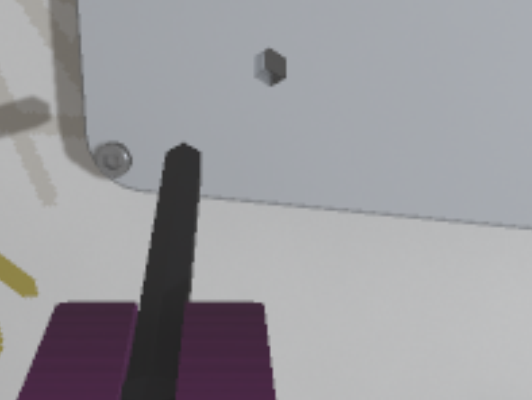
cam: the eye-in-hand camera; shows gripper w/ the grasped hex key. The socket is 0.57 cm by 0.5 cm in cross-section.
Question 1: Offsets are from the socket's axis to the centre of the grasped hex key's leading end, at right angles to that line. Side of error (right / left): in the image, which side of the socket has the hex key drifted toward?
Left
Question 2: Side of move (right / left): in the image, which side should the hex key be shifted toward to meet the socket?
Right
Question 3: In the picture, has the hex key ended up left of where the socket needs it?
Yes
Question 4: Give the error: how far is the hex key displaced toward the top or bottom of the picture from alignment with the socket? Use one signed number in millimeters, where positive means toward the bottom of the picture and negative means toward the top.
+3.3 mm
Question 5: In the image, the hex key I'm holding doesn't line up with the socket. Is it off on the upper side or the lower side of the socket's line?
lower
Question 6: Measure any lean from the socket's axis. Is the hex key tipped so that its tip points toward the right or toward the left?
Its tip points toward the left.
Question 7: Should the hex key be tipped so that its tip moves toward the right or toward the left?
Its tip should move toward the right.
